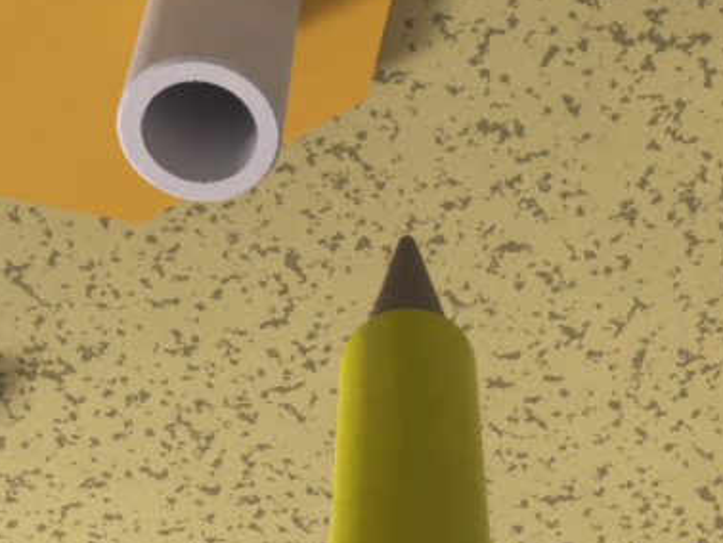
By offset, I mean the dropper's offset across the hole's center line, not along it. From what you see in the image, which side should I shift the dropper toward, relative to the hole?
The left
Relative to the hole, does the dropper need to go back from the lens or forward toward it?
Forward toward the lens, 8 mm.
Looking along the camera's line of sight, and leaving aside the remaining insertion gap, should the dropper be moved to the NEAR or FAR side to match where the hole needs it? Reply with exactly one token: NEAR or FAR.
NEAR
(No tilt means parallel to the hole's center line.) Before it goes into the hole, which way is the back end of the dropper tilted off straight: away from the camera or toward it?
The back end is tilted 10° toward the camera.
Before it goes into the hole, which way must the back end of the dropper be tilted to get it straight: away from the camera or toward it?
The back end must be tilted 10° away from the camera.
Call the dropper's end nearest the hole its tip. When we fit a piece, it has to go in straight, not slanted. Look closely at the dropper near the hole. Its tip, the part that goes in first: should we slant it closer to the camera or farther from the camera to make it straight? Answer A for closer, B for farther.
A
